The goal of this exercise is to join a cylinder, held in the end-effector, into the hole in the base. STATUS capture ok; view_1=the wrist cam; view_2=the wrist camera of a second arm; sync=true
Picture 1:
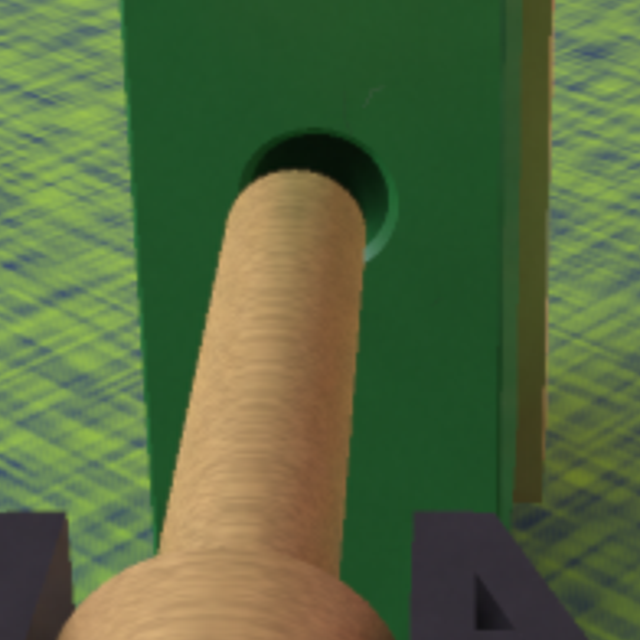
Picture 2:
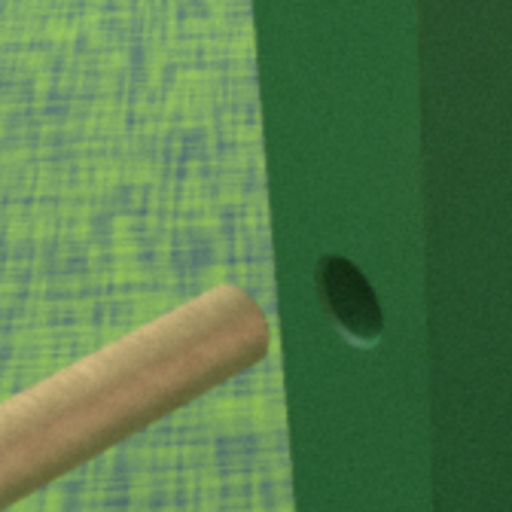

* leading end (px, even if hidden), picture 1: (297, 229)
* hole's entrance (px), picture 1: (317, 202)
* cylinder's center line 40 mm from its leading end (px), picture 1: (252, 537)
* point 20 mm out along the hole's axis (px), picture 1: (284, 323)
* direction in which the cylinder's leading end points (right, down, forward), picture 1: [0.00, -0.40, 0.92]
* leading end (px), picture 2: (245, 320)
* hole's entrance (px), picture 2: (348, 301)
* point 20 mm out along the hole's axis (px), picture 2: (215, 371)
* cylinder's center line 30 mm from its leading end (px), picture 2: (30, 440)
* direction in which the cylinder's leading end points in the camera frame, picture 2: [0.67, -0.42, 0.62]
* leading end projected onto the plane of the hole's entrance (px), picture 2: (348, 267)
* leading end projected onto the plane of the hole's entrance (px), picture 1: (322, 141)

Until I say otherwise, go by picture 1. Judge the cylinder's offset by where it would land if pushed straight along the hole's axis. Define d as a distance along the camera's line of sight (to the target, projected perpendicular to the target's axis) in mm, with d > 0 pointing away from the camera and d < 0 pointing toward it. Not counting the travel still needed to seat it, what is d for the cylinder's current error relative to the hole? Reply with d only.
-5.1

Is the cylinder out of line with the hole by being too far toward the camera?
Yes

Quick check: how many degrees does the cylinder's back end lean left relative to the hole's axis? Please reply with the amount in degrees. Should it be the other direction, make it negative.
-3

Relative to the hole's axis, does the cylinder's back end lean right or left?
right

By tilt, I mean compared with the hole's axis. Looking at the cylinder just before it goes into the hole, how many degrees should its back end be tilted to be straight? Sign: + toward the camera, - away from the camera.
-2°

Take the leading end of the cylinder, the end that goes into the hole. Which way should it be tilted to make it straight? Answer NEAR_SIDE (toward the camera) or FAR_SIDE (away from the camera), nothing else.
NEAR_SIDE
